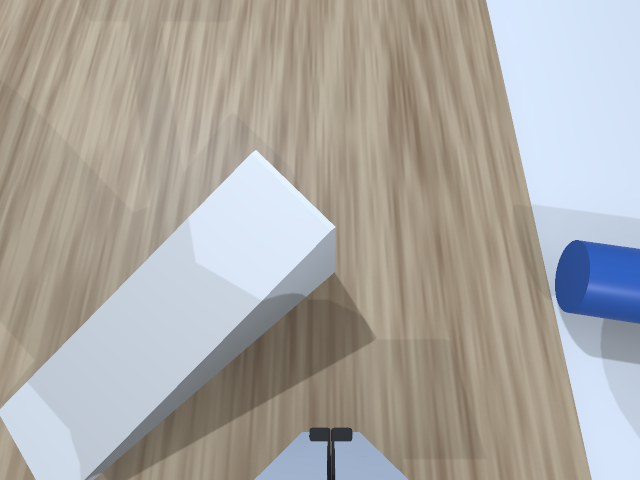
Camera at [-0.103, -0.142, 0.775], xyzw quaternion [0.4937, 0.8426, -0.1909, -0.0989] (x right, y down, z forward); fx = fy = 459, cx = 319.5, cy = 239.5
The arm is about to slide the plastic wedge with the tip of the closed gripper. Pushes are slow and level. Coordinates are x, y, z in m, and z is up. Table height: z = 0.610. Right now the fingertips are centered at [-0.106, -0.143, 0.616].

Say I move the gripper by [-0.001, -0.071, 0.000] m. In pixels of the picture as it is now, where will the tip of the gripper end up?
[155, 331]

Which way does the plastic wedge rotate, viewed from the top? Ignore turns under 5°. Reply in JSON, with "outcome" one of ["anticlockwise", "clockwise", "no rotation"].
{"outcome": "clockwise"}
